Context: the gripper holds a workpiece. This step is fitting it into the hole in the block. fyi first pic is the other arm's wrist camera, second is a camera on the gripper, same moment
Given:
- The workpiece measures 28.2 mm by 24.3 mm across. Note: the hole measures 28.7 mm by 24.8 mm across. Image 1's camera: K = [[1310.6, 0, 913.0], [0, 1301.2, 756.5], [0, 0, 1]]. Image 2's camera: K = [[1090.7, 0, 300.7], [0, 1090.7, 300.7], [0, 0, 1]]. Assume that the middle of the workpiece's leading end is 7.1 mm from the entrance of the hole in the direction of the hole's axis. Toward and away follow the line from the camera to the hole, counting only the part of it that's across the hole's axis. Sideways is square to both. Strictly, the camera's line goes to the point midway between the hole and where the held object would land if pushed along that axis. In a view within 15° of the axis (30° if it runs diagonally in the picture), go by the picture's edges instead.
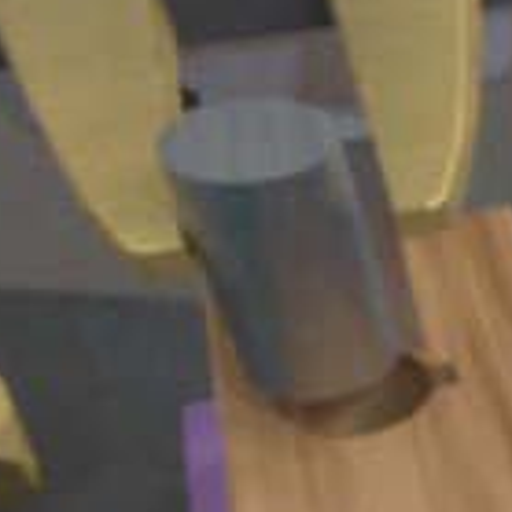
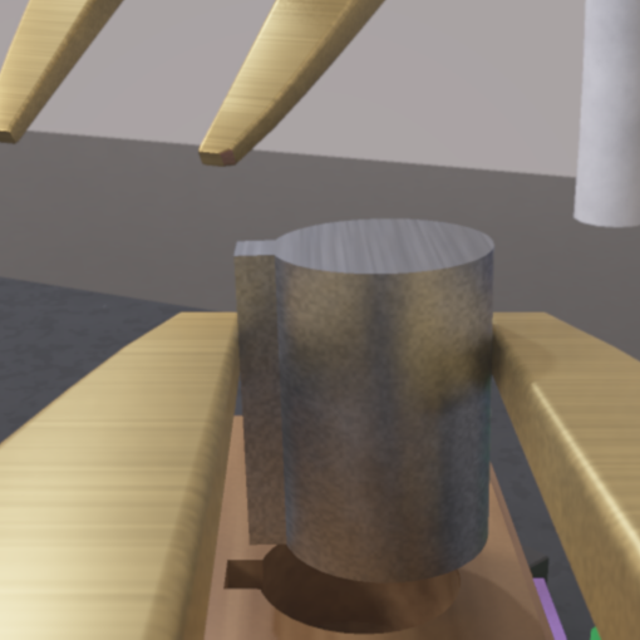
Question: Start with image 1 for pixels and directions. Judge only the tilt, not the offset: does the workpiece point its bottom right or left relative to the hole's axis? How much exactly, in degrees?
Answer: left, 1.9°
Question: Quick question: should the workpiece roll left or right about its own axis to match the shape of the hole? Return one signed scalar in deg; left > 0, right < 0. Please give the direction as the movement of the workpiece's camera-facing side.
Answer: 0.3
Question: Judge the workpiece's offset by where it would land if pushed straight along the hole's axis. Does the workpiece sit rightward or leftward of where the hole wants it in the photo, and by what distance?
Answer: Leftward, 2.9 mm
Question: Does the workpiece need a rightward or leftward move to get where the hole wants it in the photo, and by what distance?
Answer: Rightward, 2.9 mm
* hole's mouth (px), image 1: [355, 391]
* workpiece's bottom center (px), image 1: [321, 354]
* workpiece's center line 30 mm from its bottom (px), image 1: [260, 172]
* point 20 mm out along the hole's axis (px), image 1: [315, 281]
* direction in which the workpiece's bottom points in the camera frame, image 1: [-0.06, 0.63, 0.78]
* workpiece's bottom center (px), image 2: [385, 527]
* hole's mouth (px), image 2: [358, 574]
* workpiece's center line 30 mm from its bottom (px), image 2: [382, 286]
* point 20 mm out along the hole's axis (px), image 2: [361, 423]
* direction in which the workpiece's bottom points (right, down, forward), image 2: [0.03, 0.96, 0.29]
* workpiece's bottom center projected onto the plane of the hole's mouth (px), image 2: [383, 579]
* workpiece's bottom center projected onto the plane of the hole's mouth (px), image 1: [335, 391]
